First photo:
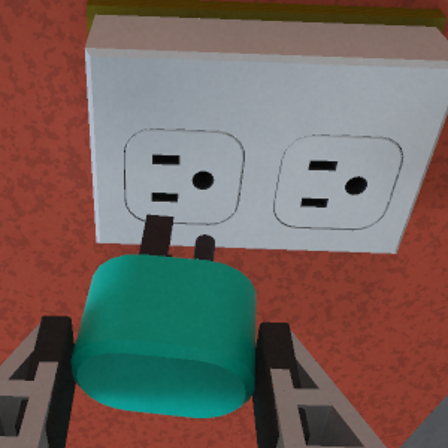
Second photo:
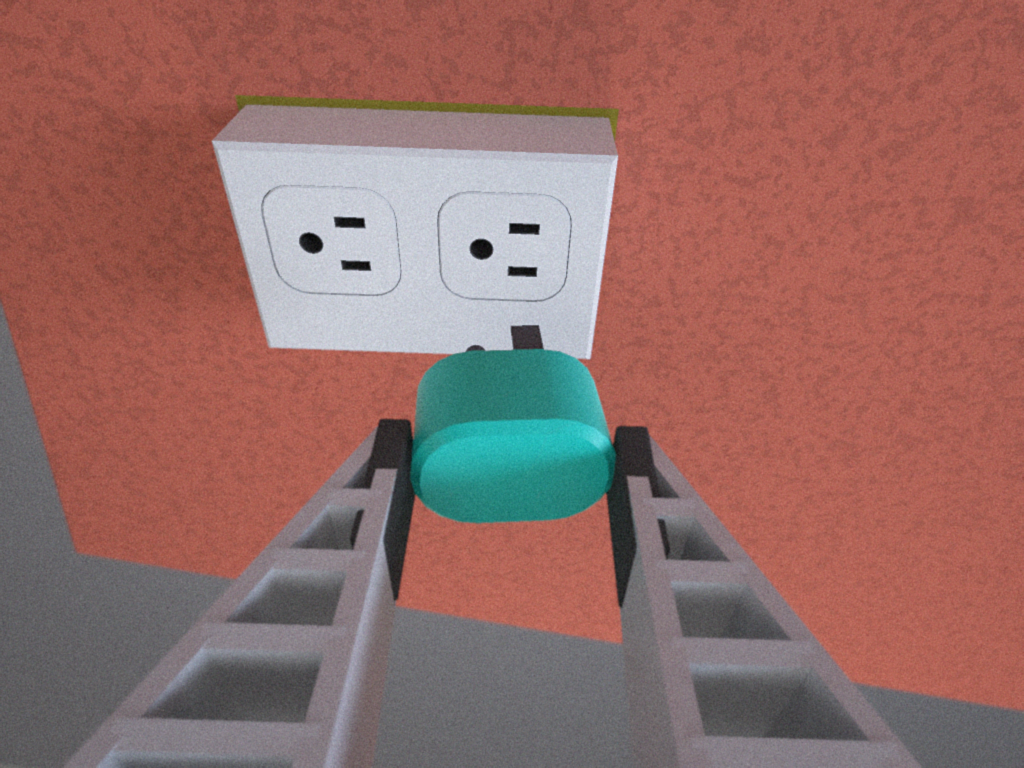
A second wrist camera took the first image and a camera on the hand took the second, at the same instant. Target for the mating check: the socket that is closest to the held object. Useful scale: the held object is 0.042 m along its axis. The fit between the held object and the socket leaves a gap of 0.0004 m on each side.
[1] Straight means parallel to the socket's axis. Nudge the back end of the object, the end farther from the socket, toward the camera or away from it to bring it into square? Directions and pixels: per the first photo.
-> Toward the camera

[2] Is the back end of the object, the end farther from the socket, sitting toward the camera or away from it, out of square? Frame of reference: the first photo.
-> Away from it

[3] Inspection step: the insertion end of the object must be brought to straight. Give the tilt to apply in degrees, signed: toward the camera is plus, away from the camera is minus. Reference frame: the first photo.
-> -6°

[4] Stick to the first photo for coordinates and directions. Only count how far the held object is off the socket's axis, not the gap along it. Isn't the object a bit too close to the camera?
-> Yes

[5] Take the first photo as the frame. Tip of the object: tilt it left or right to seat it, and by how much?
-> Left by 5°
